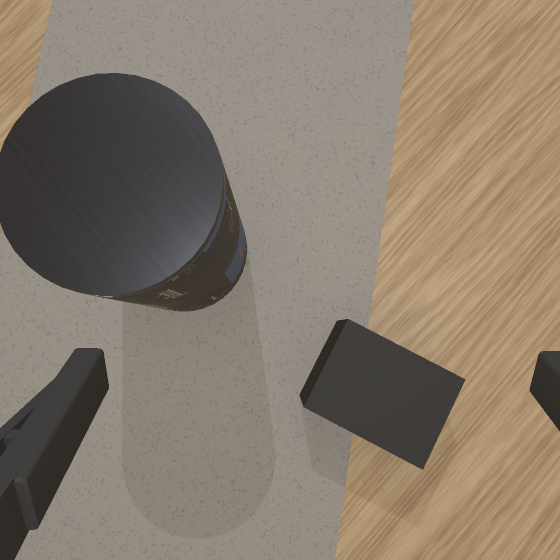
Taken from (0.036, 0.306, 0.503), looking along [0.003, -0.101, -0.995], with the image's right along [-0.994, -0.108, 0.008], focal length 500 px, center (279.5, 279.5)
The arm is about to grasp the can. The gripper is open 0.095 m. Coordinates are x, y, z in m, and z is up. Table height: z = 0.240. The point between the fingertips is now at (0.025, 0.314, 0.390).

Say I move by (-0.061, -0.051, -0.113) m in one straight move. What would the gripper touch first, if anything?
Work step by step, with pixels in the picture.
Path of the gripper's tip: (320, 369) to (441, 252)
Height above the table: 0.150 m to 0.037 m
Nothing is in the way.
Answer: Nothing

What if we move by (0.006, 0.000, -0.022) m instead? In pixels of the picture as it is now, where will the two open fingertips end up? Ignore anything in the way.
(114, 359) and (469, 362)

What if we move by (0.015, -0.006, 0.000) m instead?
(43, 333) and (467, 335)

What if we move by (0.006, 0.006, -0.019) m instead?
(106, 382) and (472, 384)
